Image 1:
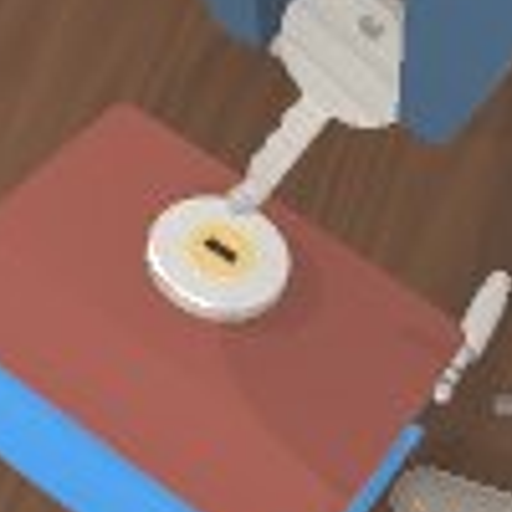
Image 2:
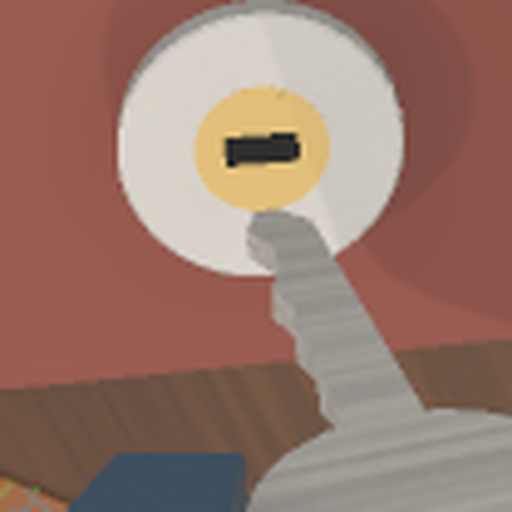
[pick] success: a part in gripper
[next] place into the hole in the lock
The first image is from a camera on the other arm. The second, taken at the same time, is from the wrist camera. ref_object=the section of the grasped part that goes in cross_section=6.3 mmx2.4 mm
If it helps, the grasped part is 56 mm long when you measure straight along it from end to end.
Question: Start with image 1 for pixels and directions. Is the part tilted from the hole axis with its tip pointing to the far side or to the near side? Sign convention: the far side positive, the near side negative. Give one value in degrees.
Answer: 3
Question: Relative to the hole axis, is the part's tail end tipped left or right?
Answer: Right
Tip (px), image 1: (235, 207)
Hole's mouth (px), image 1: (221, 250)
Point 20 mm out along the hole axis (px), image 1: (247, 177)
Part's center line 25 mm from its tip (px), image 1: (297, 125)
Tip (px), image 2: (266, 223)
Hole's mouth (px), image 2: (262, 149)
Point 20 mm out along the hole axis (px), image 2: (269, 257)
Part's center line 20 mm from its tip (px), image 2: (330, 343)
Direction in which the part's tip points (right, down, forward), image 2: [-0.33, -0.23, 0.92]
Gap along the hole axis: 12.7 mm
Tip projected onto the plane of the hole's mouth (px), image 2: (262, 157)
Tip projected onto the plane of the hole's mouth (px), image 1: (218, 252)
